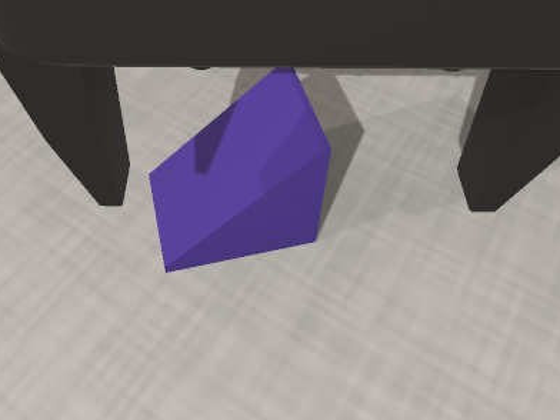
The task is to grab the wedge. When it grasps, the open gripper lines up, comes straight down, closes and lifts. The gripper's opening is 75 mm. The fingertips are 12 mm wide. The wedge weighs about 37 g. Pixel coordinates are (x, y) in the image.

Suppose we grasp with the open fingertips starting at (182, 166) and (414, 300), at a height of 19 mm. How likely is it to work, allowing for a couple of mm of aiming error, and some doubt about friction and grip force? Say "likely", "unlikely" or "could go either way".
unlikely
